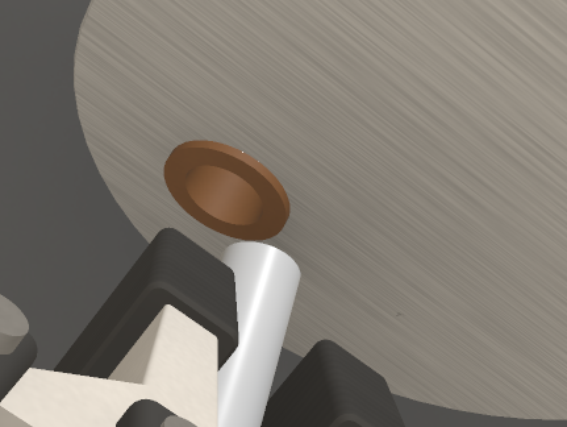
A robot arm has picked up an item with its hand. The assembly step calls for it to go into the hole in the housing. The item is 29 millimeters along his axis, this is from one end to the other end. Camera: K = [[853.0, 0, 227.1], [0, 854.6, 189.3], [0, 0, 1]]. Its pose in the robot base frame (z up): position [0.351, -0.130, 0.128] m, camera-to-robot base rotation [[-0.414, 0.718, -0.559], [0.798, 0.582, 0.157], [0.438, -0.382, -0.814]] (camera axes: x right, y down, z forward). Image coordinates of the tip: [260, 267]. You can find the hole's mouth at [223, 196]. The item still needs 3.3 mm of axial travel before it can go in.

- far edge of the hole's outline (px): [214, 216]
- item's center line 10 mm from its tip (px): [241, 330]
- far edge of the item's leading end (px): [248, 287]
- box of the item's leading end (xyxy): [221, 241, 300, 292]
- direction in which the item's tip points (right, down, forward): [0.27, -0.73, 0.62]
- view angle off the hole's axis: 56°
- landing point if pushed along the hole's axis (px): [270, 248]
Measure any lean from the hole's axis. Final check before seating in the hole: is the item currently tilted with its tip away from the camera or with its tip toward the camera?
It is tilted with its tip 5° away from the camera.
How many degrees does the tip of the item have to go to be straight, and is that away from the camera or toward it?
5°, toward the camera
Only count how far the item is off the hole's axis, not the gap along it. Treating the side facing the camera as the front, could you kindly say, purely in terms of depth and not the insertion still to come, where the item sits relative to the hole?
Behind it
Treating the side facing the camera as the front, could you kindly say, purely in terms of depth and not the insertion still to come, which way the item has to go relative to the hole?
Toward the front
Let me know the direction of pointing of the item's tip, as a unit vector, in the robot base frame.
[-0.99, -0.12, -0.11]
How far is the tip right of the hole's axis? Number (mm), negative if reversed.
+8.7
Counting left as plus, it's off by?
-8.7 mm
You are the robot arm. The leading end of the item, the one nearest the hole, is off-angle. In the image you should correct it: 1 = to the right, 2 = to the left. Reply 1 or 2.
1
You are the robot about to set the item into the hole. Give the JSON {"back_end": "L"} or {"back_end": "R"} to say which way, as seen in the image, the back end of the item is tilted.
{"back_end": "R"}
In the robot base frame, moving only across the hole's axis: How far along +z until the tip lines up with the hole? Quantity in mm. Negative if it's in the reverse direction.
+3.7
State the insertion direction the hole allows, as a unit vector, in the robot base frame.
[-1.00, 0.00, 0.00]
